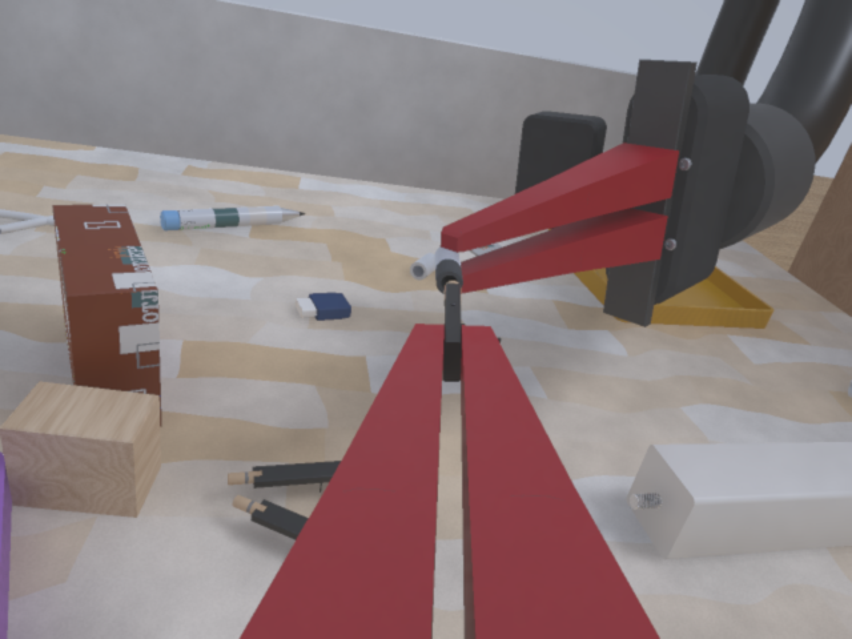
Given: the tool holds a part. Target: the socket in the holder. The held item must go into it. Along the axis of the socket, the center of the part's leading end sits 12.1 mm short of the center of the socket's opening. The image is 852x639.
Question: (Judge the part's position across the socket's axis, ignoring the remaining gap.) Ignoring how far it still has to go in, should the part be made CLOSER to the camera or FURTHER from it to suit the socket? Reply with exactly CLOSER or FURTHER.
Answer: FURTHER
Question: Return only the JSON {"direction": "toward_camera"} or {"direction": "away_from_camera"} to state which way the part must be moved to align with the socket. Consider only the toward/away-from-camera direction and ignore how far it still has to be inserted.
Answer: {"direction": "away_from_camera"}
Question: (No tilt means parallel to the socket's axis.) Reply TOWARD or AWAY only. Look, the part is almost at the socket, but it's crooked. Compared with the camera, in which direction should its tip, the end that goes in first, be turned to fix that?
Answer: TOWARD
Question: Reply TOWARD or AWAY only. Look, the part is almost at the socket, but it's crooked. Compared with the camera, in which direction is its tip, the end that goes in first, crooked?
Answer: AWAY
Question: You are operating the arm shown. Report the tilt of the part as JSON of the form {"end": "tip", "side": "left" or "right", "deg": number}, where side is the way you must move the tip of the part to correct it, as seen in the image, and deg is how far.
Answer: {"end": "tip", "side": "left", "deg": 2}
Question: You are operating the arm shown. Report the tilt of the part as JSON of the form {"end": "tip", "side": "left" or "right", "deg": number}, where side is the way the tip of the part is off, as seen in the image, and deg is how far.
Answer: {"end": "tip", "side": "right", "deg": 2}
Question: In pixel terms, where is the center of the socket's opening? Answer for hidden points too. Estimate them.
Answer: [449, 283]
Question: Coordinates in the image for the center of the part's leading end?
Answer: [452, 288]
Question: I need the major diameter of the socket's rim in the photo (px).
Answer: 16 px
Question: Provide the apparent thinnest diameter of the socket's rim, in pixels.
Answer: 15 px
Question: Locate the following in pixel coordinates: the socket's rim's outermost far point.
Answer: [450, 290]
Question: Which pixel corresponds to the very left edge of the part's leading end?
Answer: [444, 289]
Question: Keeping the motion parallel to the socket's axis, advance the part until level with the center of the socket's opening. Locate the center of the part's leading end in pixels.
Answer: [450, 272]
